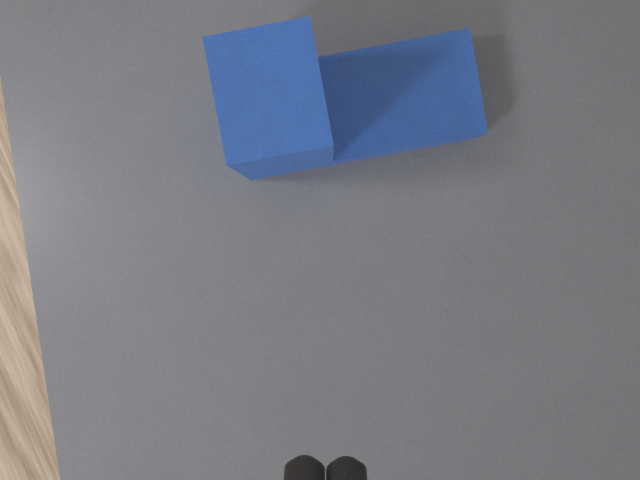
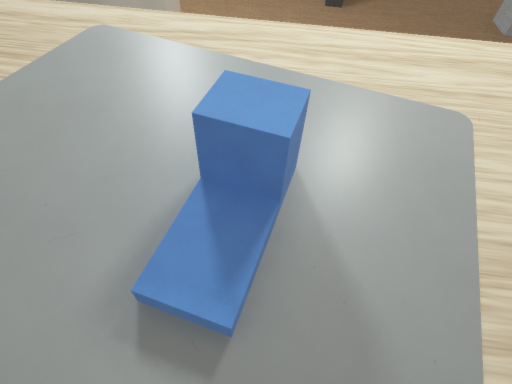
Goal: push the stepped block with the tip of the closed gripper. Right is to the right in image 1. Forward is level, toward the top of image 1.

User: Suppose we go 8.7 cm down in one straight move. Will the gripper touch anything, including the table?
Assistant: No.
